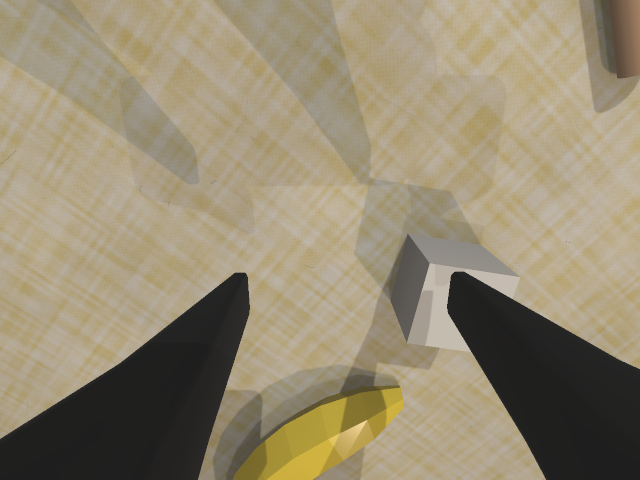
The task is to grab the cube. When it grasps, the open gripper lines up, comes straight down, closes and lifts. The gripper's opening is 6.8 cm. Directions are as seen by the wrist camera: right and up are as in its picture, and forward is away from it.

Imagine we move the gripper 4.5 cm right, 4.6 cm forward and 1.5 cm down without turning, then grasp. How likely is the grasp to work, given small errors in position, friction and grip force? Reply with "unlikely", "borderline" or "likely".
likely

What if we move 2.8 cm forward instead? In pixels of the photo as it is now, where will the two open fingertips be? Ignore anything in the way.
(261, 282) and (425, 282)

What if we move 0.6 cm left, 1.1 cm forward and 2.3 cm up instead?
(239, 225) and (423, 224)

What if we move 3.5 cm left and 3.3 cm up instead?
(146, 195) and (346, 195)

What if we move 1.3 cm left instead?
(211, 292) and (411, 291)
